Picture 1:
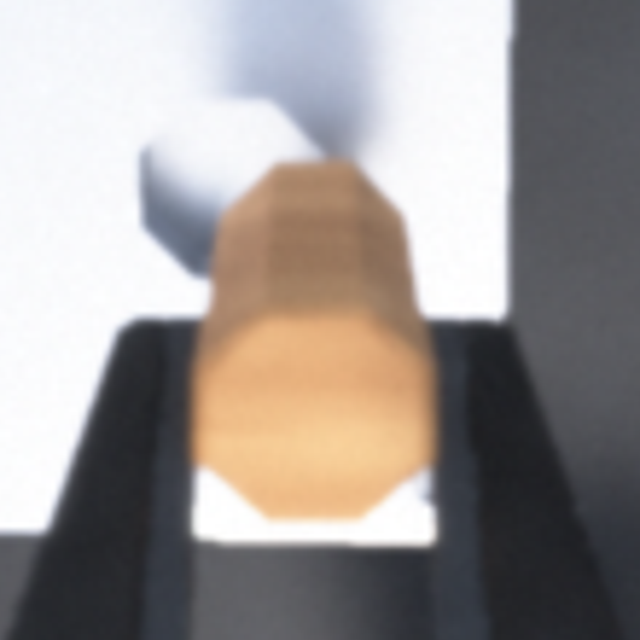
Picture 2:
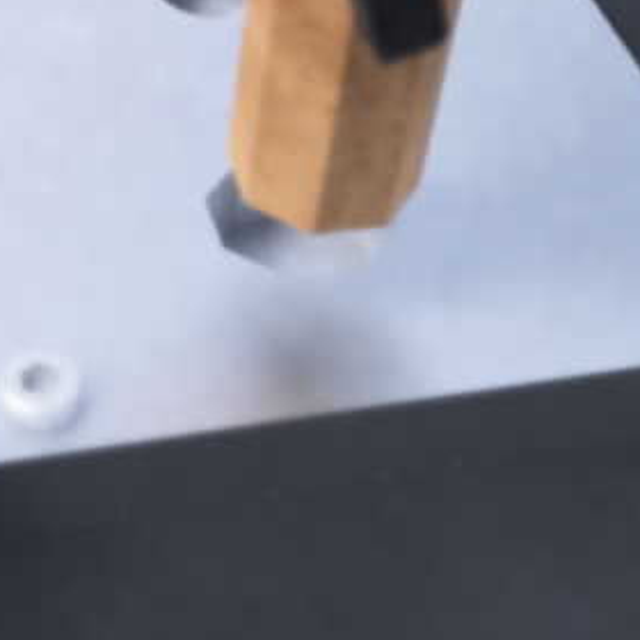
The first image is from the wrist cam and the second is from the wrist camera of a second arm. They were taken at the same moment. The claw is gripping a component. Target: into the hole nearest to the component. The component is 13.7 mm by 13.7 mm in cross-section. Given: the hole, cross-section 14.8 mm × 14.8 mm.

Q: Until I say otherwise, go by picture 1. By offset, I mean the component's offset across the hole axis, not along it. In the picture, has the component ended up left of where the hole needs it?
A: No

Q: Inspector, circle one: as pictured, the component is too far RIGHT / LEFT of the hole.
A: Right

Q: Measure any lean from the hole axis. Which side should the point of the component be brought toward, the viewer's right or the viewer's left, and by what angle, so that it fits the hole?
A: The viewer's right, 2°
